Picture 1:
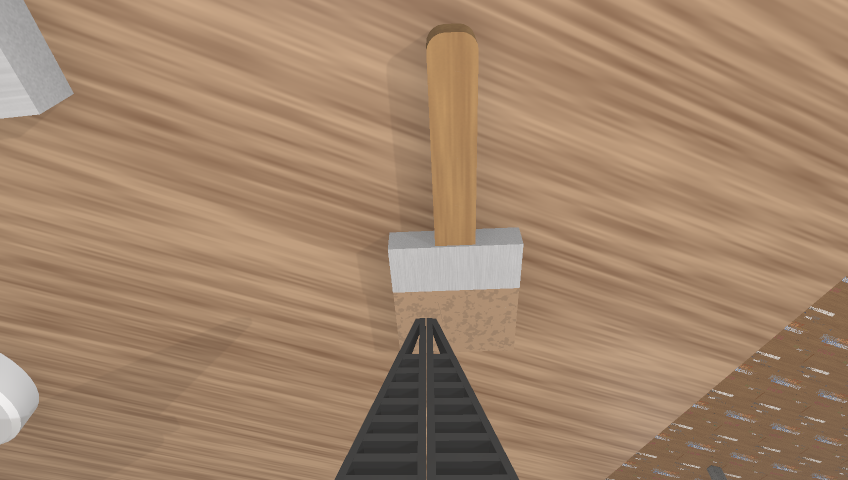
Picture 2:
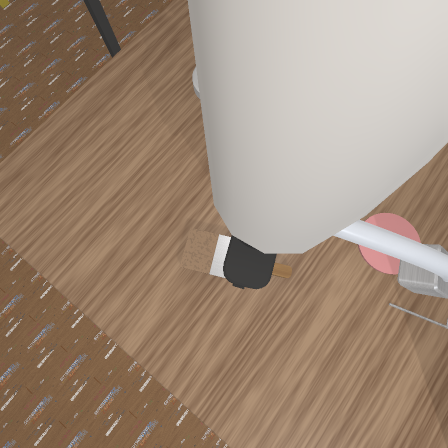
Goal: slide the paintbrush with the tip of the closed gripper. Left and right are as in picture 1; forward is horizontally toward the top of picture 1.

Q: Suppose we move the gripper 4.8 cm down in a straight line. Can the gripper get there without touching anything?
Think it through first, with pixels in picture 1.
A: Path of the gripper's tip: (426, 322) to (425, 237)
Height above the table: 7.2 cm to 2.3 cm
Nothing is in the way.
Answer: Yes
